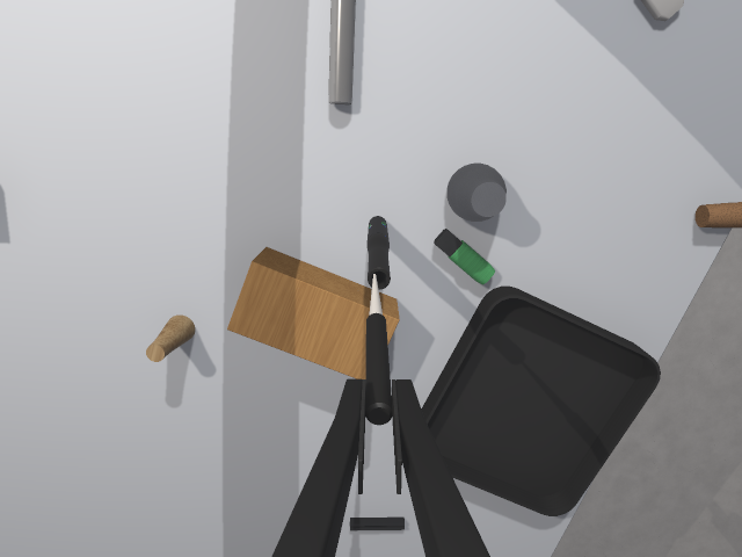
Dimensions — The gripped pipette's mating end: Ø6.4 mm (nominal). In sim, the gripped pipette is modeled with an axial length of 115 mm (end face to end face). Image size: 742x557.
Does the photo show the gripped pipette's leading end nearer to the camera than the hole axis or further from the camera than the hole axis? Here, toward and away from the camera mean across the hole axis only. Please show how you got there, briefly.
Tip at (374, 274), hole at (378, 279)
Gap along the axis ≈ 1.7 mm
Pushed straight in, it lands at (374, 273)
Its miss has a component of 5.1 px nearer to the camera
Scale that way ≈ 1.85 px/mm
Offset = 5.1 / 1.85 = 2.8 mm
Answer: Nearer
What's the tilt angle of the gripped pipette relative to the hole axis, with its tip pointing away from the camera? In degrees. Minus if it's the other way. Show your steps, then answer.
If it were straight, the gripped pipette would be seen about 15° from end-on
It's seen about 22° from end-on
Its tail end leans 22 - 15 = 7° further from the camera, so its tip points nearer to the camera
Answer: -7
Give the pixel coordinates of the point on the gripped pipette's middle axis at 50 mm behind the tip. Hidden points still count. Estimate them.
(376, 319)
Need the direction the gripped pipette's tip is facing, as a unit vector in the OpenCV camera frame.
[-0.01, -0.38, 0.92]
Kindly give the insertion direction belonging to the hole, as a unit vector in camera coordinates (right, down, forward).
[0.00, -0.27, 0.96]
